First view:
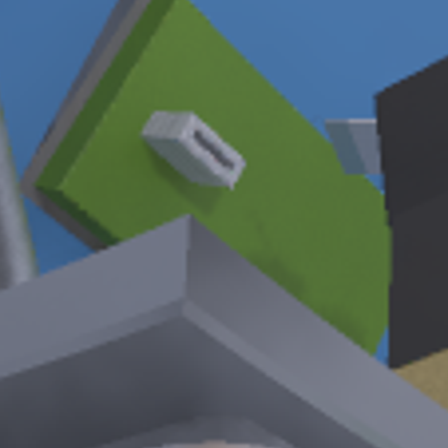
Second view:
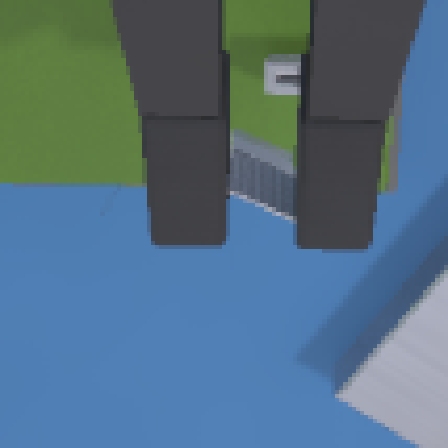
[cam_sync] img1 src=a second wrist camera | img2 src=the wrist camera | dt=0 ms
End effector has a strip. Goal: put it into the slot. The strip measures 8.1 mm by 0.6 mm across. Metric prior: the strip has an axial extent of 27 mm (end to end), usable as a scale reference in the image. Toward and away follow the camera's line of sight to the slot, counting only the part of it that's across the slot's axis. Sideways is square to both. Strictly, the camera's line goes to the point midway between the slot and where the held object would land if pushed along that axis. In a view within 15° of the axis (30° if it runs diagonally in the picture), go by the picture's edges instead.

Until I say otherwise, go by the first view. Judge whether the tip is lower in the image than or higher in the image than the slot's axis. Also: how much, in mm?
Higher, 2.0 mm
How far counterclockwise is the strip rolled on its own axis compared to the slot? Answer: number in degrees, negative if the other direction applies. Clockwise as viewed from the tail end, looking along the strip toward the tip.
-24
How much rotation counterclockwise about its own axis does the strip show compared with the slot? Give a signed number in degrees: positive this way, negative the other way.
-24
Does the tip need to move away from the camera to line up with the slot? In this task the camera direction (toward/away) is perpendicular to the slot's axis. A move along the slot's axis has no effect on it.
No
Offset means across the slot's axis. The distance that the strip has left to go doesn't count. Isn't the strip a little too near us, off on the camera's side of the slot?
No
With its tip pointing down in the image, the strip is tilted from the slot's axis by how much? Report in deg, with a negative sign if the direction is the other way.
1
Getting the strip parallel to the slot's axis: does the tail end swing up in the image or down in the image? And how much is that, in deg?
Down, 1°
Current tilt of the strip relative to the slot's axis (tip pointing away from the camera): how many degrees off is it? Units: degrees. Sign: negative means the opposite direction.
1
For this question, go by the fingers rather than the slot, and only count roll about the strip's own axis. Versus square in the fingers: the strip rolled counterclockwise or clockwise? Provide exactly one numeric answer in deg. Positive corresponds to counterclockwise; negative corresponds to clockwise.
-24
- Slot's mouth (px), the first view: [215, 151]
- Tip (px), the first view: [335, 146]
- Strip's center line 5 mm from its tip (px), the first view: [365, 147]
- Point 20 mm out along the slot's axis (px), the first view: [330, 161]
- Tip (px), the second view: [263, 142]
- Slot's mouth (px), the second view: [309, 80]
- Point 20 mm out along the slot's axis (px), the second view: [310, 112]
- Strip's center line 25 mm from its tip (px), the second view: [261, 200]
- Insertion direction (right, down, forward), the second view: [0.01, -0.39, 0.92]
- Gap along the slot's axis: 13.7 mm
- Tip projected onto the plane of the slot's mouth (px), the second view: [266, 118]
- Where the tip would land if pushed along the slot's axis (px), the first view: [258, 141]
